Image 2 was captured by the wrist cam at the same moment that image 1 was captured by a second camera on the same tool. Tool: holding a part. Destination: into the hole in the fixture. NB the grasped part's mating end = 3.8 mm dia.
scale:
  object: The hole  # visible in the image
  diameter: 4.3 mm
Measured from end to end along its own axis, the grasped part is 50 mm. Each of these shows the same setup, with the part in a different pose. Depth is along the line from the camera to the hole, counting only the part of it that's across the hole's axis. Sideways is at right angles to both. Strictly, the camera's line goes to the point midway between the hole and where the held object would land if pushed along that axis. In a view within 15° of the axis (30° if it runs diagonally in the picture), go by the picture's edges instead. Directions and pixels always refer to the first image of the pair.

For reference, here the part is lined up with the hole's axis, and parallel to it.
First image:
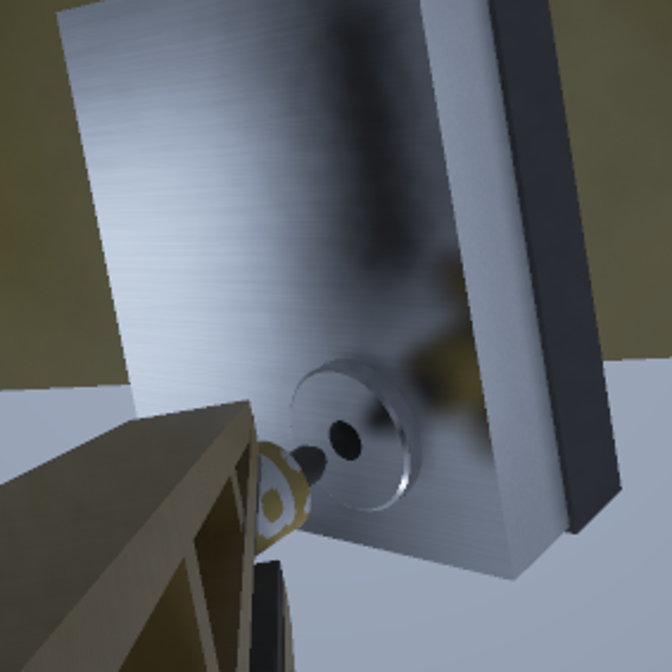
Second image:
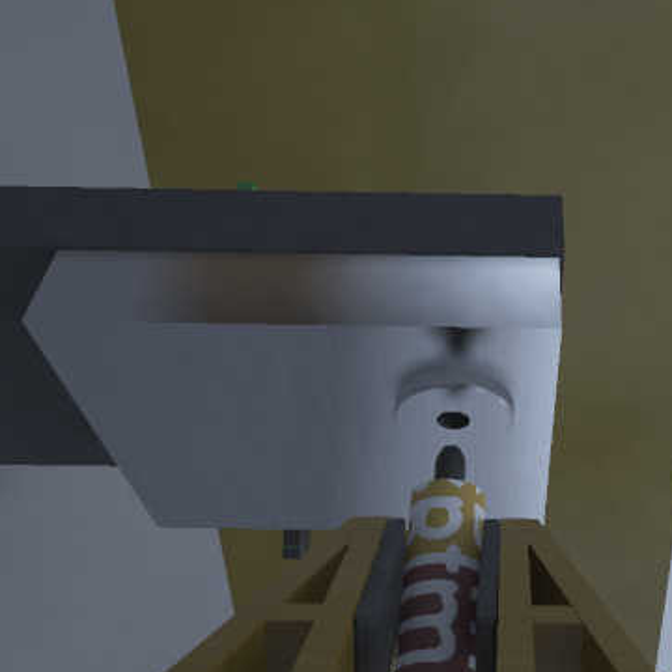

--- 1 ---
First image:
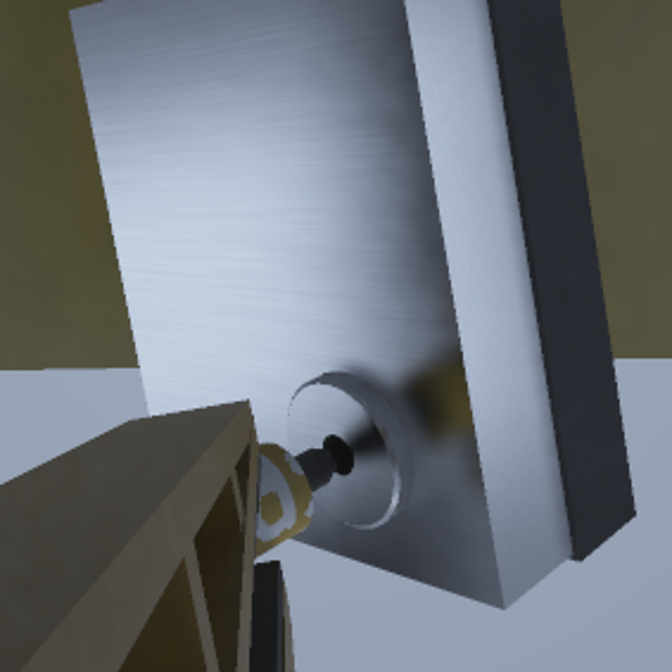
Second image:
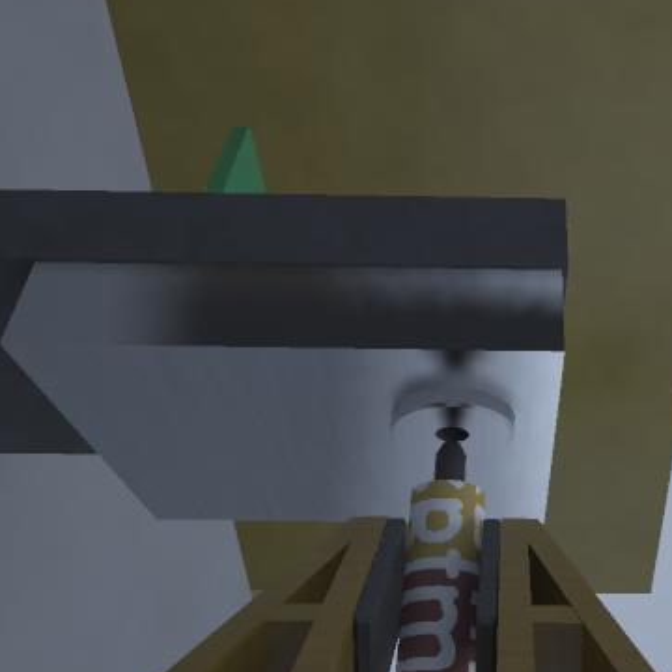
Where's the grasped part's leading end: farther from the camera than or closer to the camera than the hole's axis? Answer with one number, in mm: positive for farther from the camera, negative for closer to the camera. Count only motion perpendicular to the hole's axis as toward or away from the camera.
-0.1
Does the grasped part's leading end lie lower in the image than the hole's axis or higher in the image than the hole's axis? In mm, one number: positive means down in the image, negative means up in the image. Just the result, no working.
0.0
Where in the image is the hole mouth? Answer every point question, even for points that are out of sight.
(337, 455)
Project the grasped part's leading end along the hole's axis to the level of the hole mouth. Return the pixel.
(338, 455)
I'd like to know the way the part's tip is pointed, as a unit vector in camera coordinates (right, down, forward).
[0.72, -0.20, 0.67]

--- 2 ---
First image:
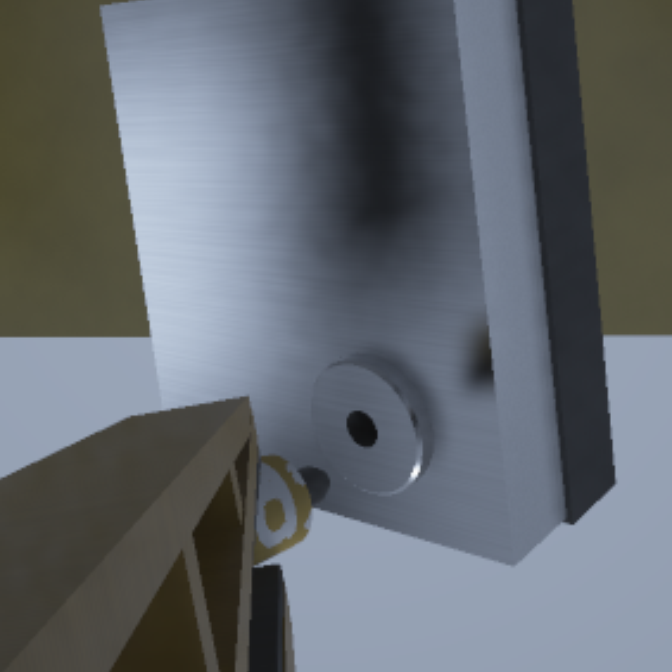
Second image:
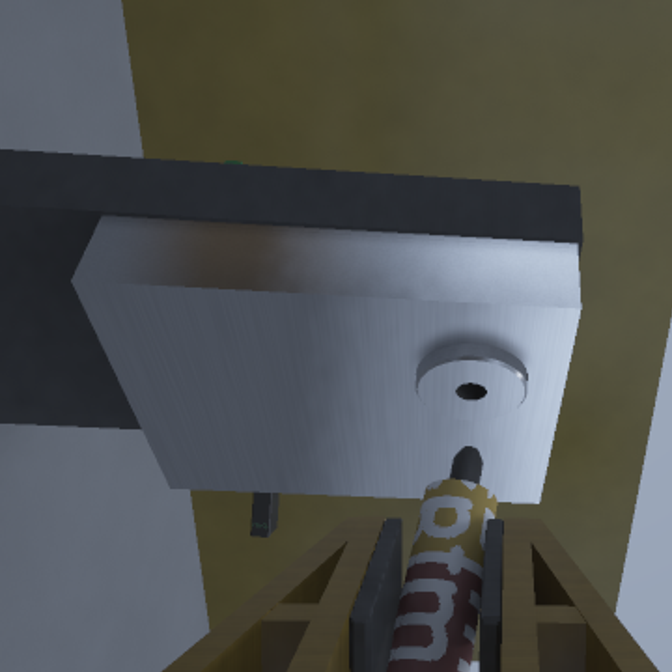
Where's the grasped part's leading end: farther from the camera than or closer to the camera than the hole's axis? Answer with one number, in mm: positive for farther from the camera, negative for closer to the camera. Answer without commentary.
-2.9
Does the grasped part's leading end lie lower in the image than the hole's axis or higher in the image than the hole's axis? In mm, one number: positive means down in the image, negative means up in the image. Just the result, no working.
2.2
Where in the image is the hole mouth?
(361, 429)
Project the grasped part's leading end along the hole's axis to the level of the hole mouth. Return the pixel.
(388, 436)
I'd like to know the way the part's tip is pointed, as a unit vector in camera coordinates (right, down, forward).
[0.66, -0.07, 0.75]

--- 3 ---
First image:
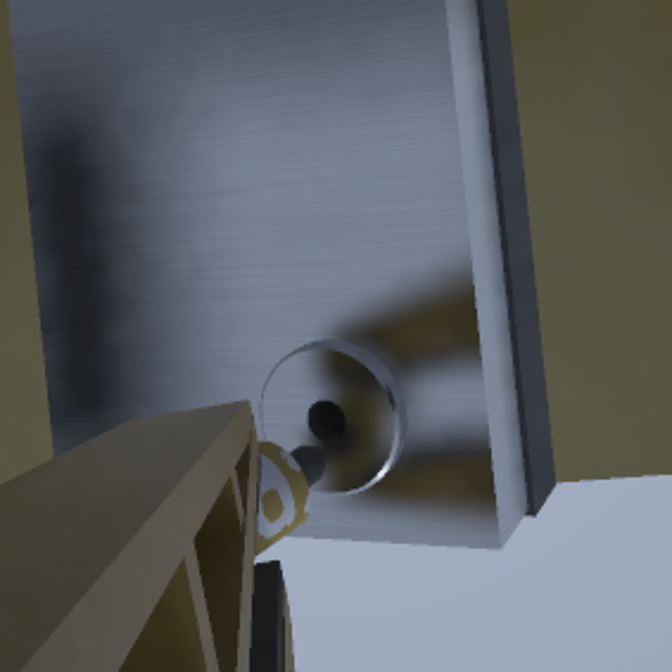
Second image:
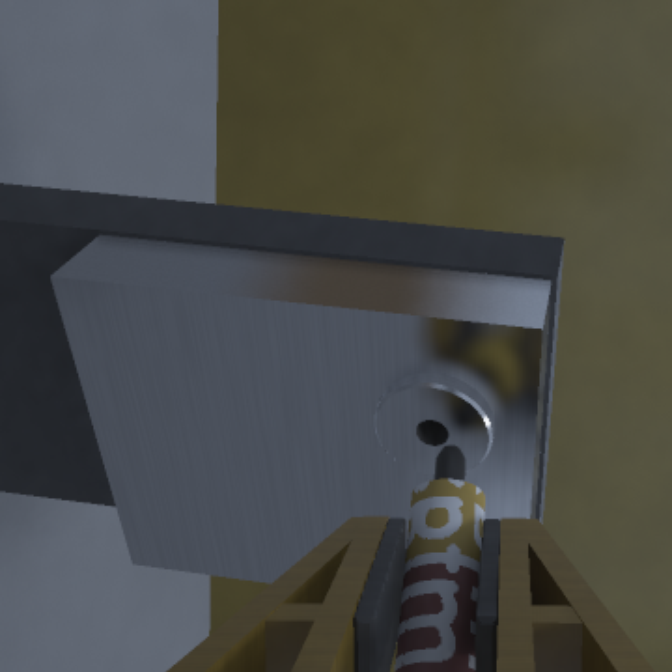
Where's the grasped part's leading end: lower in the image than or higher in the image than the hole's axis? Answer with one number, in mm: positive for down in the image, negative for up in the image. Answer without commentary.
3.0
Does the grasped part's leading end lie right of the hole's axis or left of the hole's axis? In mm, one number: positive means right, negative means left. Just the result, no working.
0.2
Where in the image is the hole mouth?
(326, 420)
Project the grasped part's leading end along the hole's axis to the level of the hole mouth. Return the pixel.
(328, 450)
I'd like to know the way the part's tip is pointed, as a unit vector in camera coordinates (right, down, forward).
[0.64, -0.20, 0.74]
